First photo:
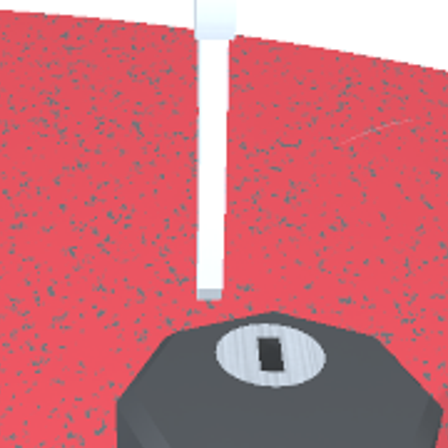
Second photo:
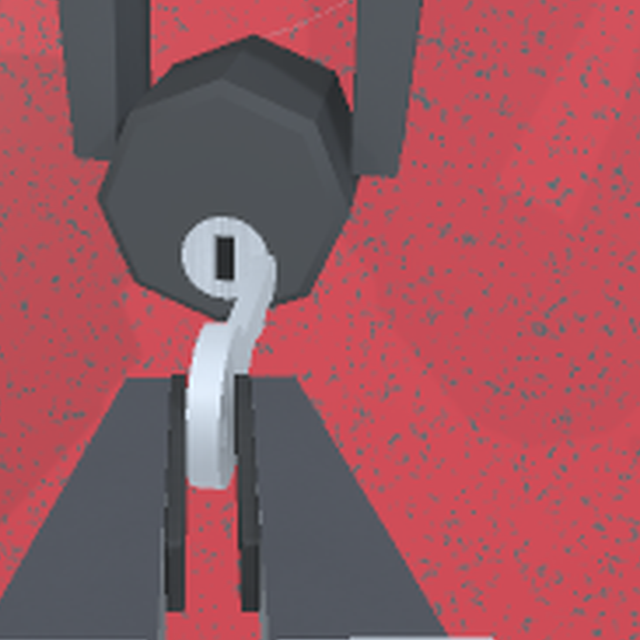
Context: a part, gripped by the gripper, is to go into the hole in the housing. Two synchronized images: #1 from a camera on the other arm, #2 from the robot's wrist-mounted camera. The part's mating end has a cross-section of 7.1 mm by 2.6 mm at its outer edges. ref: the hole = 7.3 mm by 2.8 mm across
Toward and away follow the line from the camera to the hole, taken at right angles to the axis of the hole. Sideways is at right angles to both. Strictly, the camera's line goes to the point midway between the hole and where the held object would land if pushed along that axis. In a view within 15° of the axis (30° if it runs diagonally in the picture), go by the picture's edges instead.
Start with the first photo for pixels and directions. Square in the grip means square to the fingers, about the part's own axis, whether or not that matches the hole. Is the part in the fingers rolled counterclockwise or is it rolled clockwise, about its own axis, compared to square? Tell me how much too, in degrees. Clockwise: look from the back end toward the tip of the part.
0°
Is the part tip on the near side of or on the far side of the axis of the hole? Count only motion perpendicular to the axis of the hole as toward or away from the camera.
near side
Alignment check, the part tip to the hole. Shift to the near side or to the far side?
far side
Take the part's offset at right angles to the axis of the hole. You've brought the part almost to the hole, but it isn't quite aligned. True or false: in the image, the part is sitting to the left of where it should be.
True
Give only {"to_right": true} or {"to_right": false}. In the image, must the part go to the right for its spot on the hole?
{"to_right": true}
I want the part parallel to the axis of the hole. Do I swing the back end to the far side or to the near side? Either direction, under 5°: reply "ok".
ok
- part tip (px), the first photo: (208, 294)
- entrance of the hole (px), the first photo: (270, 354)
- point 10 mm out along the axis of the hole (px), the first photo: (275, 282)
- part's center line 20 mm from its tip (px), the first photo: (211, 131)
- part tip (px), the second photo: (266, 270)
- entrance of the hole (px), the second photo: (224, 258)
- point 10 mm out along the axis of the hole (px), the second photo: (212, 284)
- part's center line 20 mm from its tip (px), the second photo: (244, 331)
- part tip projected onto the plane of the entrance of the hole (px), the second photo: (276, 245)
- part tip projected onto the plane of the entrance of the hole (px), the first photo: (206, 365)
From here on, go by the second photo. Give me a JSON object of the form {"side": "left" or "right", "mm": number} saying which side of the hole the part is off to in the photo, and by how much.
{"side": "right", "mm": 6.3}
